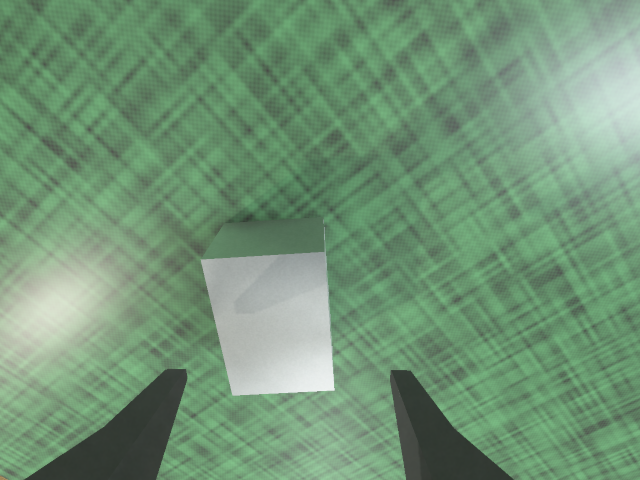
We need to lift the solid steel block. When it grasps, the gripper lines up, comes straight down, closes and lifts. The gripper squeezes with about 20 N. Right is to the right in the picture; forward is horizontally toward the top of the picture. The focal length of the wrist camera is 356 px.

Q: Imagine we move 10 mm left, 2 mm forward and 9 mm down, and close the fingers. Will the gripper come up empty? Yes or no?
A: Yes
